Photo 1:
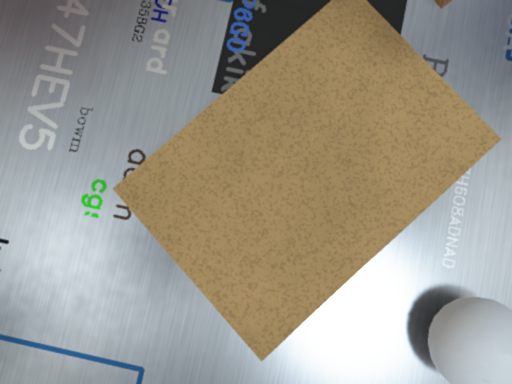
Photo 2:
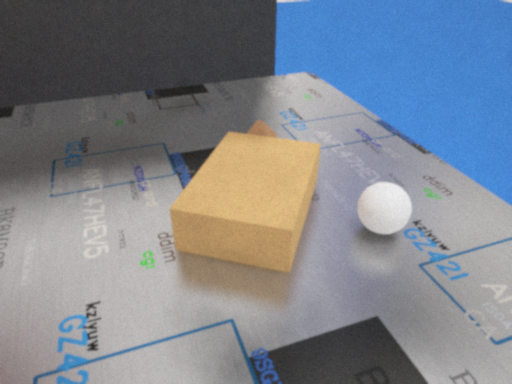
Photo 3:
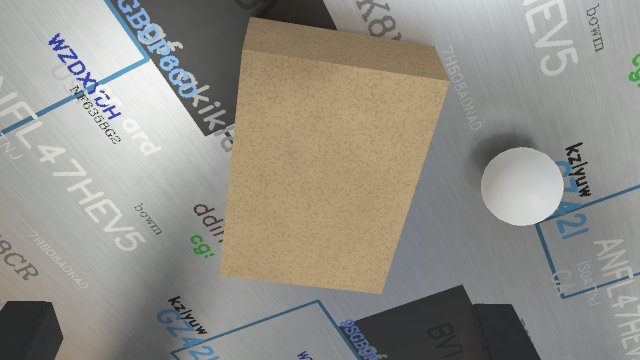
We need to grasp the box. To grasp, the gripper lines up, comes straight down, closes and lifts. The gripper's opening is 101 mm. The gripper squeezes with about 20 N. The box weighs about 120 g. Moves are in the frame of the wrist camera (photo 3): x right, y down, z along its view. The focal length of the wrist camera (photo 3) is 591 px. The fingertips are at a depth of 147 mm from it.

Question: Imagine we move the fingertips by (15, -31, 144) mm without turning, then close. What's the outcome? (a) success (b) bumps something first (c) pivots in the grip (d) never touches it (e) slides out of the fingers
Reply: a

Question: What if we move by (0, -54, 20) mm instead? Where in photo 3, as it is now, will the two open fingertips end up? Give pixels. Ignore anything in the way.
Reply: (90, 110) and (446, 115)
